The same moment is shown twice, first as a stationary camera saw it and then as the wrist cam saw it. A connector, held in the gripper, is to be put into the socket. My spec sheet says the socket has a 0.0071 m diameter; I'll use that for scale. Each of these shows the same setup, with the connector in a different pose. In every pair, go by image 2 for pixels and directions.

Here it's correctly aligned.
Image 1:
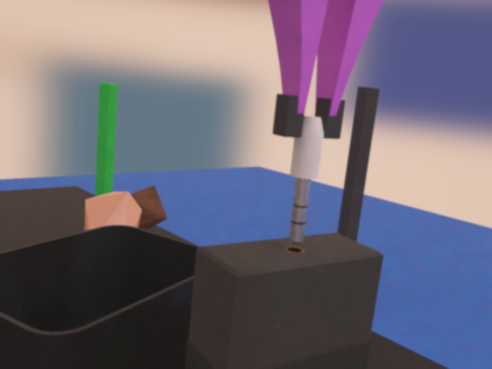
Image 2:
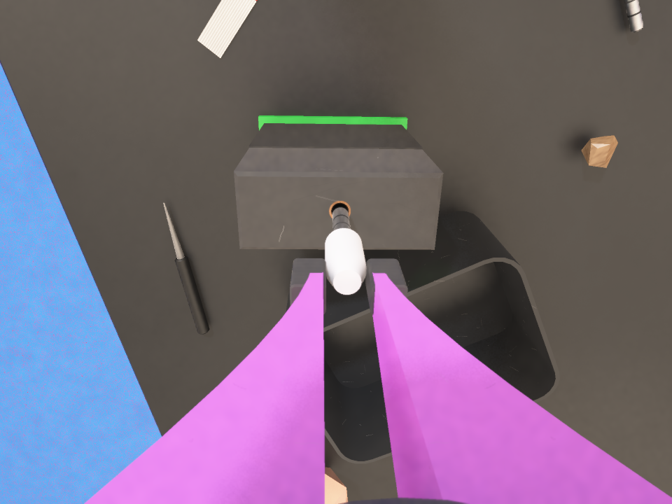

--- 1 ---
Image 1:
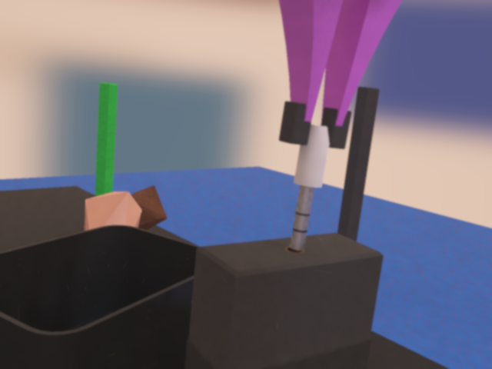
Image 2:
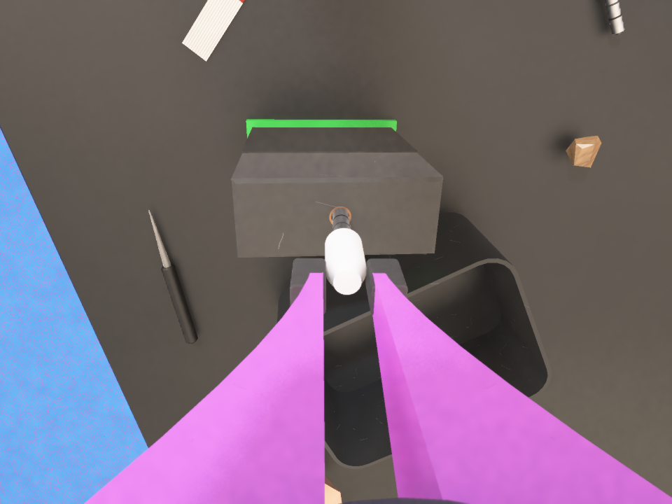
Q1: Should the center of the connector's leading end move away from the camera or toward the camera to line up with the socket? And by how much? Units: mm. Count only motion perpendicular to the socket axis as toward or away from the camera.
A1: 1 mm away
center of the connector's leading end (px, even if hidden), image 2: [340, 214]
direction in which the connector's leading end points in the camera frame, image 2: [-0.03, -0.42, 0.91]
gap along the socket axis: 0 mm

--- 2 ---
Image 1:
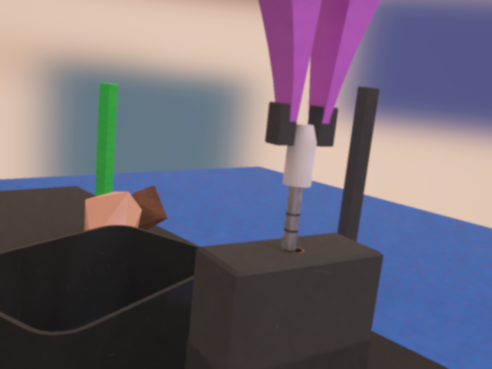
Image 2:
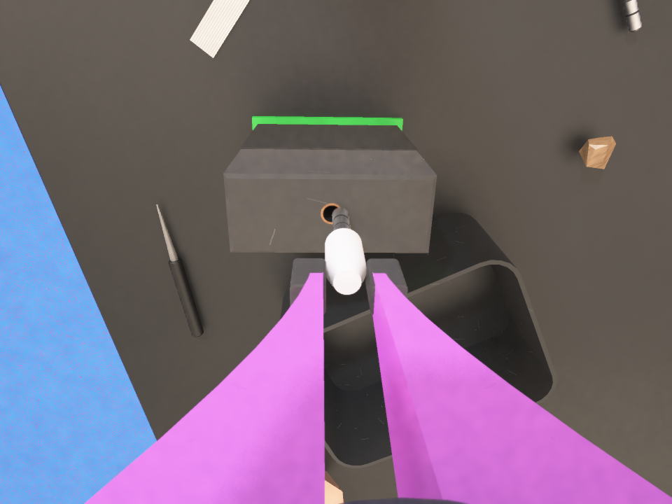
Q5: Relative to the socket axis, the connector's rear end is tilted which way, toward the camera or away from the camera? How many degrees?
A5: 0°
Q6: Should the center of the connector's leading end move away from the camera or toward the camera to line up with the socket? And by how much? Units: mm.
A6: 0 mm
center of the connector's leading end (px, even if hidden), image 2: [340, 214]
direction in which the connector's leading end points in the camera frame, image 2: [-0.03, -0.42, 0.91]
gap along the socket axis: 0 mm

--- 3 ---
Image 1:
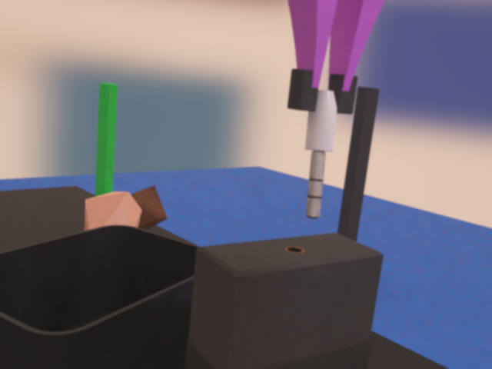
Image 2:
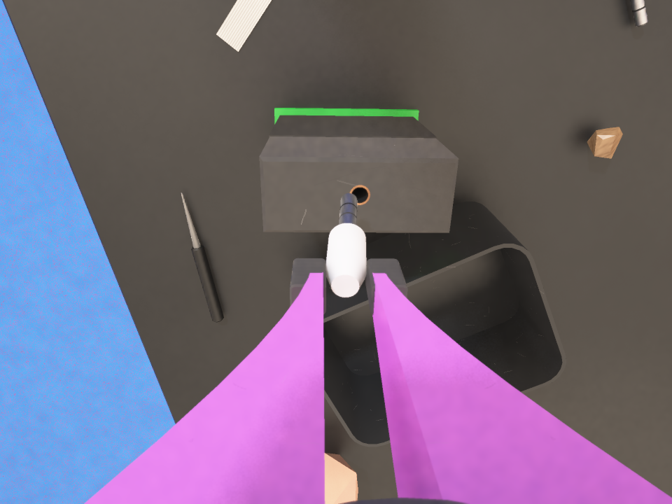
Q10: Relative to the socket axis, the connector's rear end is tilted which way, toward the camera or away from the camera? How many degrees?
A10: 7° away
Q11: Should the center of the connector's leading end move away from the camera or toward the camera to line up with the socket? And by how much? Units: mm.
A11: 4 mm away
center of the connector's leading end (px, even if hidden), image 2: [349, 199]
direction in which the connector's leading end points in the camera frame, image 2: [0.04, -0.54, 0.84]
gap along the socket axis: 15 mm
